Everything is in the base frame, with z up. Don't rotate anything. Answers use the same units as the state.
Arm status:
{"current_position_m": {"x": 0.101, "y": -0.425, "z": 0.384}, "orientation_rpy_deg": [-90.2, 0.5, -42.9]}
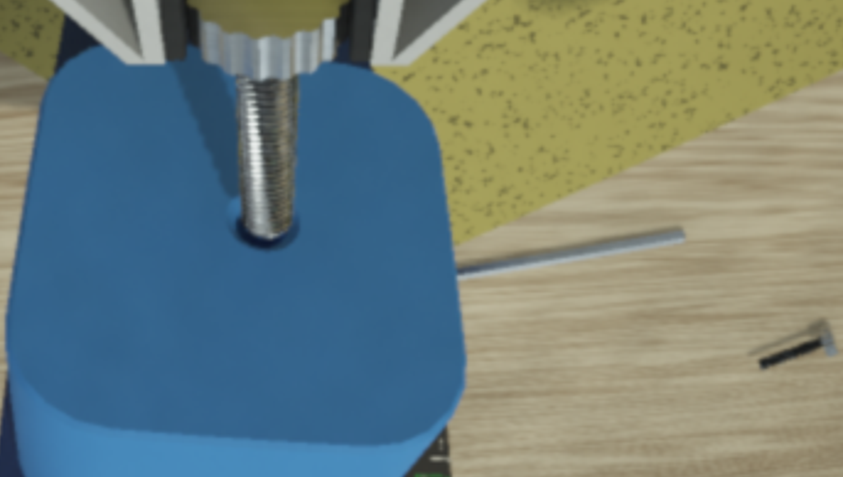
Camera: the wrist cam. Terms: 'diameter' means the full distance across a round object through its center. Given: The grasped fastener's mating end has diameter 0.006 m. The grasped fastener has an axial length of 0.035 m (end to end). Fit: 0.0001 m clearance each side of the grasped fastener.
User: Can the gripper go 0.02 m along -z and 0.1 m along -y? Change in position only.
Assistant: {"x": 0.000, "y": -0.100, "z": -0.020}
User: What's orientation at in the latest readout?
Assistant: [-90.2, 0.5, -42.9]
